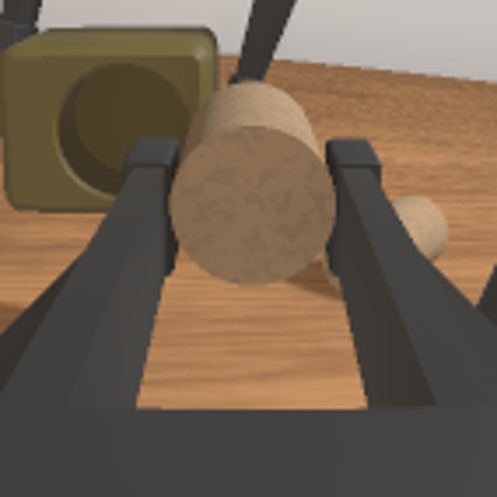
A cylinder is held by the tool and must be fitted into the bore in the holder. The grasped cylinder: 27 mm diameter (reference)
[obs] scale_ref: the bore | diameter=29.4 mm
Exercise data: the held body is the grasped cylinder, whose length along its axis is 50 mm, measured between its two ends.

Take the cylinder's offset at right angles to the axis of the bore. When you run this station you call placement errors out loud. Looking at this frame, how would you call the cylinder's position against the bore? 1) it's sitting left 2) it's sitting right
2

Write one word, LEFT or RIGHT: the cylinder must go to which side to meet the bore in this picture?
LEFT

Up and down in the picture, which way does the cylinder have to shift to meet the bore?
Up
